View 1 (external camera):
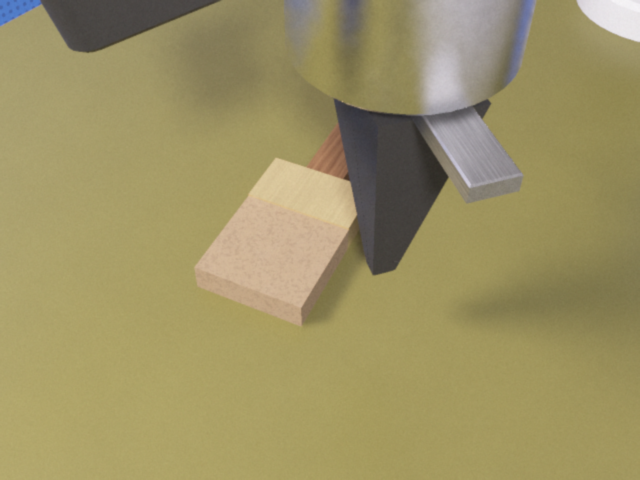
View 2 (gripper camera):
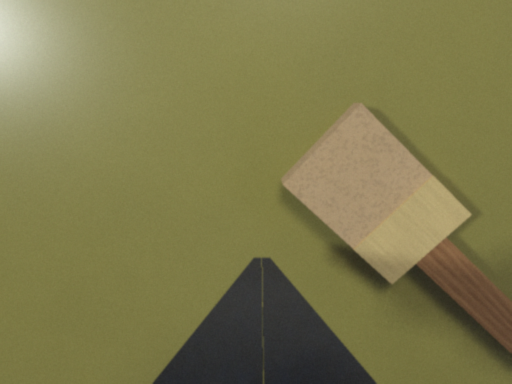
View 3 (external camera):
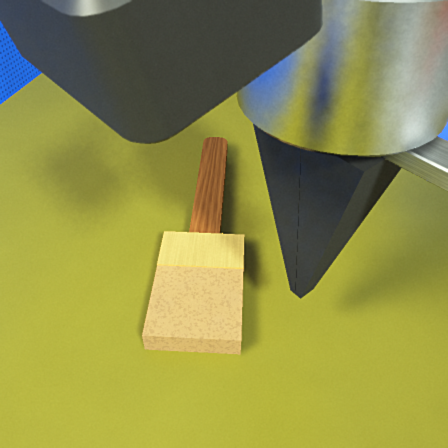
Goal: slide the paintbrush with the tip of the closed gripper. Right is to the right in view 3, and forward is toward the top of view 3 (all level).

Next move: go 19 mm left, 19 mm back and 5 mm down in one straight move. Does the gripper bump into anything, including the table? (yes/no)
no
